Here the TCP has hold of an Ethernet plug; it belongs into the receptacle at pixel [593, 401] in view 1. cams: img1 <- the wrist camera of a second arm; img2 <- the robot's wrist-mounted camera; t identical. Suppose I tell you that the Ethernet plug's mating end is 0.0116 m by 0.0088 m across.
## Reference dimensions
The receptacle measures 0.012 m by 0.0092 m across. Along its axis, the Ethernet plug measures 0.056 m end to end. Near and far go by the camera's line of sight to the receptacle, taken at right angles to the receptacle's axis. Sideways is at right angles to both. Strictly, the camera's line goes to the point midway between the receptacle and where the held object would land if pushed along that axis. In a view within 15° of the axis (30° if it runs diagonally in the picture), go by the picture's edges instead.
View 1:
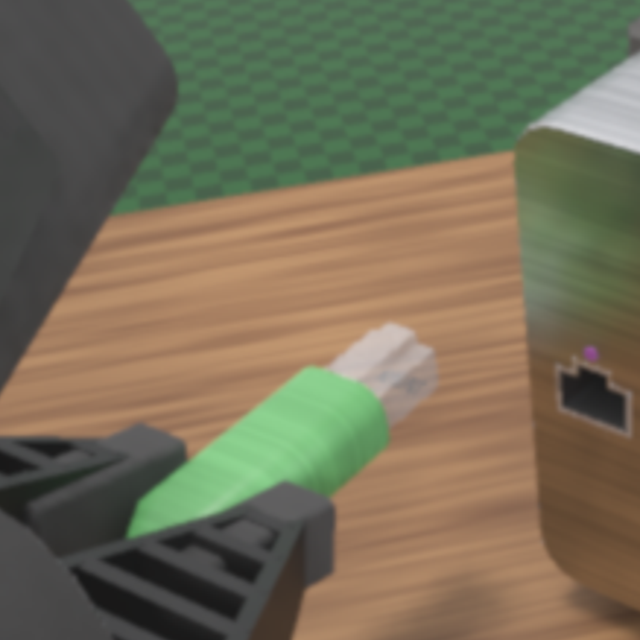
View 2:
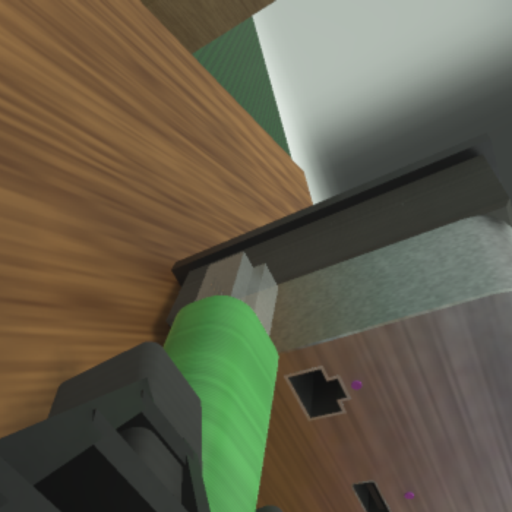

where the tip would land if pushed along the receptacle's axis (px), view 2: (247, 270)
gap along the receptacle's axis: 5.3 mm

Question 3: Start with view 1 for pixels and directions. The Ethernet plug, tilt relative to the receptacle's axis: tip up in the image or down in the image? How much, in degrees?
2.4 deg up

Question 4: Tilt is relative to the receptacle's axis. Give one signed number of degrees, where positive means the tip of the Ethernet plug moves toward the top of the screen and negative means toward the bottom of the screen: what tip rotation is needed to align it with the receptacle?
-2.4
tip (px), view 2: (242, 285)
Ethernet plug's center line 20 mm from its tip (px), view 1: (325, 425)
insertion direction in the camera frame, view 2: [0.23, -0.61, 0.76]

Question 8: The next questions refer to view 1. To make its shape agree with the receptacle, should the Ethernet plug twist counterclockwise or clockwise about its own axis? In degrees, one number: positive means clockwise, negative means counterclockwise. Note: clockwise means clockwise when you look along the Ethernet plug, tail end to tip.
0.3
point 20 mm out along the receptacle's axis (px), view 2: (309, 471)
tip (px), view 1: (407, 356)
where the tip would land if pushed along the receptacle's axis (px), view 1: (429, 339)

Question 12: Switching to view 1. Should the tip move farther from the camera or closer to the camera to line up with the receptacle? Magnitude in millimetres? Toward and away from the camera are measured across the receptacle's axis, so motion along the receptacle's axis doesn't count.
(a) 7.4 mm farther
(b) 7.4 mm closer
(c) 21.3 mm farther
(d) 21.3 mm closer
d

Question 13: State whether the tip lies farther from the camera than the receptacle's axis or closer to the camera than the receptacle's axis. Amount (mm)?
21.3 mm farther
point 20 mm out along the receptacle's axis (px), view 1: (512, 472)
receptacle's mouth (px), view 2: (315, 394)
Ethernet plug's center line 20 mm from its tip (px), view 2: (221, 362)

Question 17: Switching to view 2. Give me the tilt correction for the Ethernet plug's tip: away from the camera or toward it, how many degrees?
Away from the camera, 2.5°

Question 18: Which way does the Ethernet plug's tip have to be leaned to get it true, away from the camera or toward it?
Away
